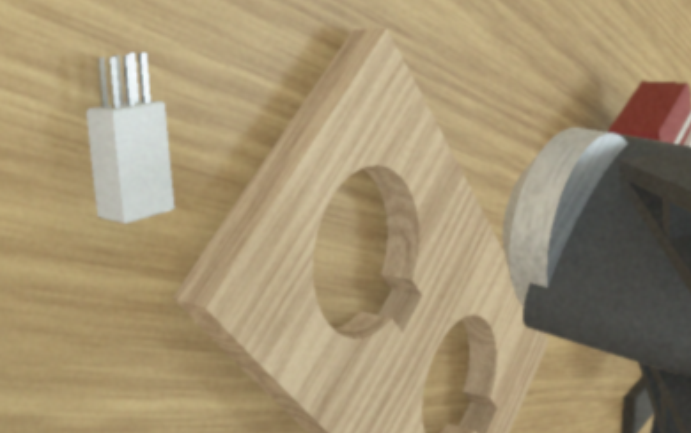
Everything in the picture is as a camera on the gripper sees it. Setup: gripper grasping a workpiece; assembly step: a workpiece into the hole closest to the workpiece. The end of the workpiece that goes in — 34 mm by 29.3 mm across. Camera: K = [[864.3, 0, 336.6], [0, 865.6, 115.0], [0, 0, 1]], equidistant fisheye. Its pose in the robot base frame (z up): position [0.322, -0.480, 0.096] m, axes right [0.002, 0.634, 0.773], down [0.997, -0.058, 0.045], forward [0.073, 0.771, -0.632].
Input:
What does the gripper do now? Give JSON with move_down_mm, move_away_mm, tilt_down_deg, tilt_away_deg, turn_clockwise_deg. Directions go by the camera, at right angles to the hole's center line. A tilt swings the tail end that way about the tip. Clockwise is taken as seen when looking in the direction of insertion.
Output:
{"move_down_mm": 9.8, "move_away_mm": -1.6, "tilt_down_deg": -6, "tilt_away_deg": 4, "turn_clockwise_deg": -1}
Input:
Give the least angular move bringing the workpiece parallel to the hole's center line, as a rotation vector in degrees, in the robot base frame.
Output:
[-5, -5, 0]
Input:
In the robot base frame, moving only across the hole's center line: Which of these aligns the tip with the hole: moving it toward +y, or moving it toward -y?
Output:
-y
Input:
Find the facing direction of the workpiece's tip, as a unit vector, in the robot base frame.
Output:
[-0.09, 0.09, -0.99]
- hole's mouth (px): [370, 252]
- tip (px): [535, 216]
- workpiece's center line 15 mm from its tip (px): [620, 236]
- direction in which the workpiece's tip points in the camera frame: [-0.71, -0.14, 0.69]
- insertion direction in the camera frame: [-0.77, -0.04, 0.63]
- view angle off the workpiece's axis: 61 degrees
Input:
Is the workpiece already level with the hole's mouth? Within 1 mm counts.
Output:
no
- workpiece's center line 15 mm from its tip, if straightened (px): [624, 226]
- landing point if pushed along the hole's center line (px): [384, 197]
